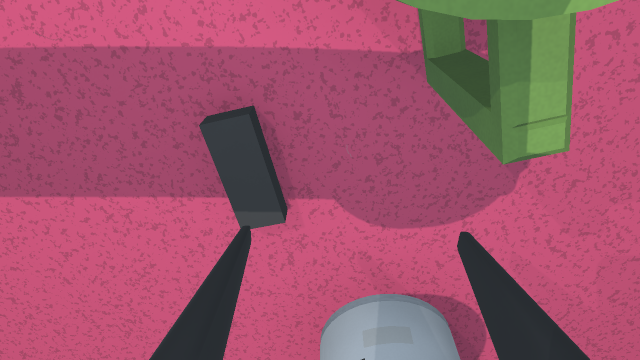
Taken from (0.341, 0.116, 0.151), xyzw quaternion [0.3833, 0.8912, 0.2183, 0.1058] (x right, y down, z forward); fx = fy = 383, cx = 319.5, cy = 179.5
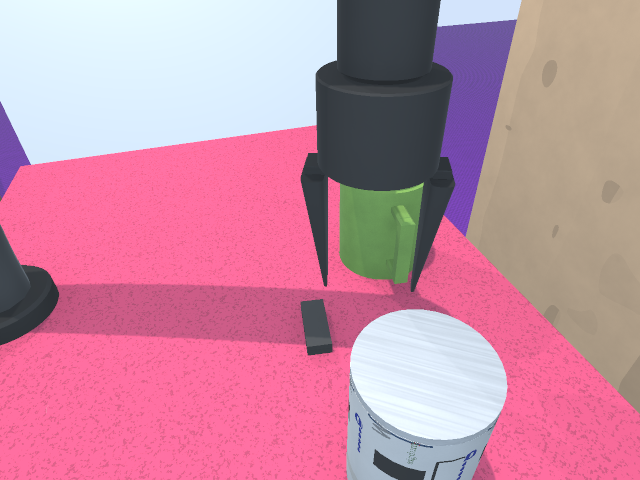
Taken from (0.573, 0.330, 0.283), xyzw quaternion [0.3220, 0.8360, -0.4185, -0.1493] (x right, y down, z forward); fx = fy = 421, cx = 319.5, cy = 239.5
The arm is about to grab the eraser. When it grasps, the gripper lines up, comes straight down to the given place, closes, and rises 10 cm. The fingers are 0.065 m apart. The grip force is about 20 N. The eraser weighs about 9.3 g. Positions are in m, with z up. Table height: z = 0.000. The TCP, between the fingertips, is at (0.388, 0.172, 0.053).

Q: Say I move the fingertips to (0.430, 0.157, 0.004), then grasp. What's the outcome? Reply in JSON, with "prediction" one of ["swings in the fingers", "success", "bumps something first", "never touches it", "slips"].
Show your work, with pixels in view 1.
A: Open fingertips: (186, 206) and (329, 210)
Their height above the table: 0.004 m
Way in: clear.
The fingers overlap it by 0.007 m from their tips.
Width at the pads: 0.022 m
Once gripped, the pads press on it about 5° from head-on.
Weight: about 9.3 g
Center of mass: (247, 171), 0.020 m horizontally from the middle of where it's gripped
The pads can hold that.
Answer: {"prediction": "success"}
